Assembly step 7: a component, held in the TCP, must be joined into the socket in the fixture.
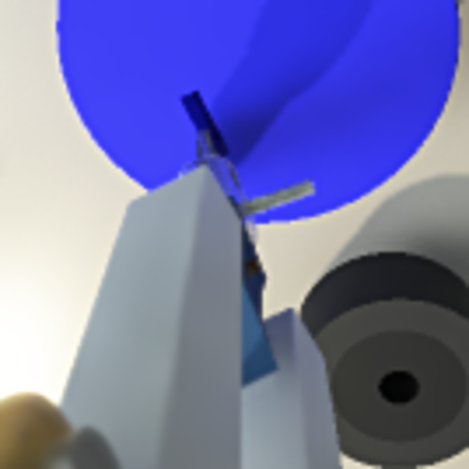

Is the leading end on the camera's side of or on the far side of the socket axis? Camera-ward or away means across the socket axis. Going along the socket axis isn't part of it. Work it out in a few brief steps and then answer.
Leading end at (213,160), socket at (205,126)
Gap along the axis ≈ 2.4 mm
Pushed straight in, it lands at (214,153)
Its miss has a component of 24.7 px away from the camera
Scale that way ≈ 5.65 px/mm
Offset = 24.7 / 5.65 = 4.4 mm
=> far side
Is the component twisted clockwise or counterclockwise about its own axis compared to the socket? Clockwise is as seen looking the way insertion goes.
clockwise
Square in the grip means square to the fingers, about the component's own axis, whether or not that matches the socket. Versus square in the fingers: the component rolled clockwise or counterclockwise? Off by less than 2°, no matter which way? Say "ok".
clockwise
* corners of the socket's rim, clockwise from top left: (179,97), (197,89), (231,154), (212,161)
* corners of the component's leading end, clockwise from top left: (196,134), (206,130), (229,185), (219,188)
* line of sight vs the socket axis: 24°
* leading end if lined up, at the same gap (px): (203,132)
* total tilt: 7°
